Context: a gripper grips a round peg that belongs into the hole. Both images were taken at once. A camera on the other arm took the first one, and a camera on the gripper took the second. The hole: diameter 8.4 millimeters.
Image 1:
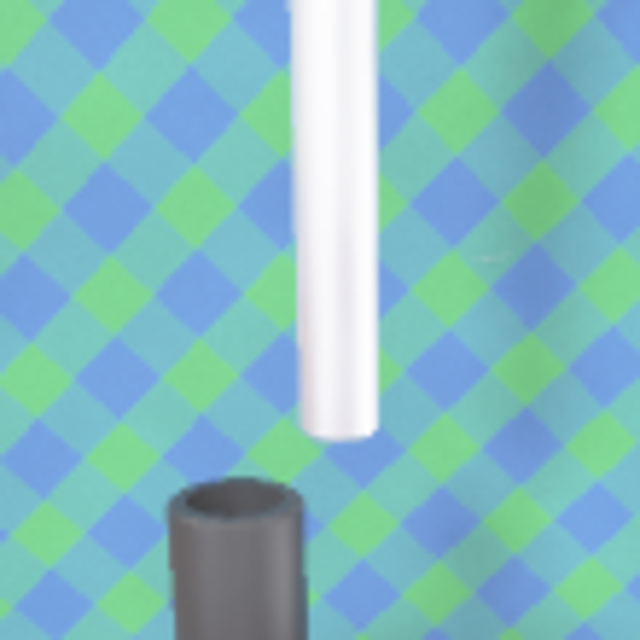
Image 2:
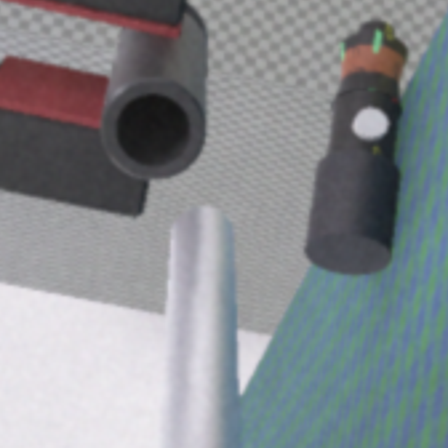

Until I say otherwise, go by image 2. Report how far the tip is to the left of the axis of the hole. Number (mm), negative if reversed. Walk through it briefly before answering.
Tip at (202, 233), hole at (153, 130)
Gap along the axis ≈ 2.9 mm
Pushed straight in, it lands at (203, 223)
Its miss has a component of 55.4 px right
Scale that way ≈ 8.85 px/mm
Offset = 55.4 / 8.85 = 6.3 mm
Final answer: -6.3
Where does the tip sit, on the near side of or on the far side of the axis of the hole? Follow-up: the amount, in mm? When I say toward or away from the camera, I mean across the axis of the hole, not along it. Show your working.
Image 2: tip at (202, 233), hole at (153, 130)
Image 1: tip at (339, 434), hole at (235, 499)
Let g be the gap along the axis, d the offset away from image 2's camera, and s the offset to the right in image 2
s ≈ 6.3 mm
In image 2 it looks 10.6 mm out along the axis: 0.31 g + 0.95 d - 0.06 s = 10.6
In image 1 it looks 5.4 mm out along the axis: 0.94 g + 0.05 d + 0.34 s = 5.4
Solving: g = 2.9 mm, d = 10.6 mm
Final answer: far side, 10.6 mm
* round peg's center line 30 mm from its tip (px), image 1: (334, 76)
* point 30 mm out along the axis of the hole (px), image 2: (141, 232)
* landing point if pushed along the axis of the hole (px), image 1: (340, 465)
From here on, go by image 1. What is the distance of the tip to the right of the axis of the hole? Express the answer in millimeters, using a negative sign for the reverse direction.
+9.3
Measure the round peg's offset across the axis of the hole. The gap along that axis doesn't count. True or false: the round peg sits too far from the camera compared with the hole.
True
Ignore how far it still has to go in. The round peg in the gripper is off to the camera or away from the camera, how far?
Away from the camera, 8.1 mm.
